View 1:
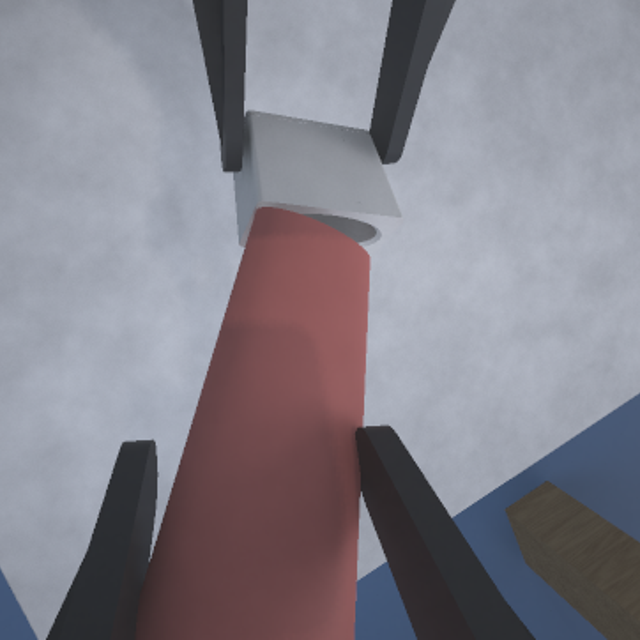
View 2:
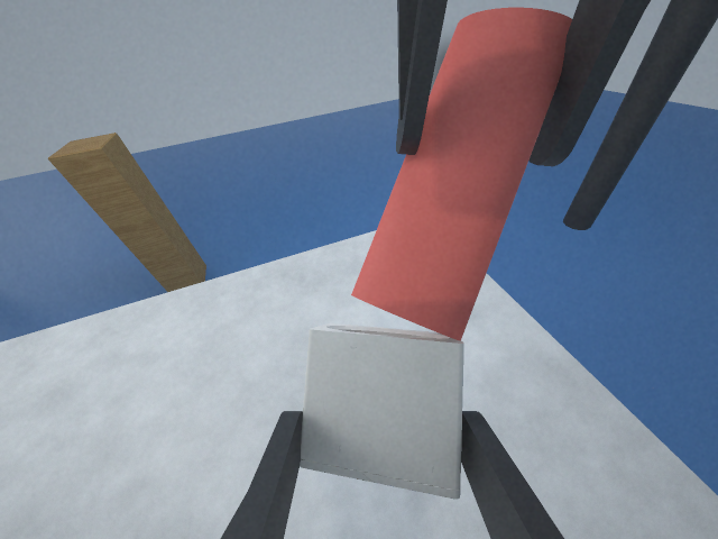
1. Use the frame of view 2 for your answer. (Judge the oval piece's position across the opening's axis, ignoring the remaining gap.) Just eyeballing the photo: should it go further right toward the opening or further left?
It should go further left.
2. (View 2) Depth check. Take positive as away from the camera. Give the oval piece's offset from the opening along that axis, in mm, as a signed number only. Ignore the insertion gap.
-5
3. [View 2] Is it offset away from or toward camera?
Toward
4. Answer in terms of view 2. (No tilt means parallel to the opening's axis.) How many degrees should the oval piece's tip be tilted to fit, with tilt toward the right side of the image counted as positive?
18°
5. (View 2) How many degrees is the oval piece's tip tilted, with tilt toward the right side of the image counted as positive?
-18°
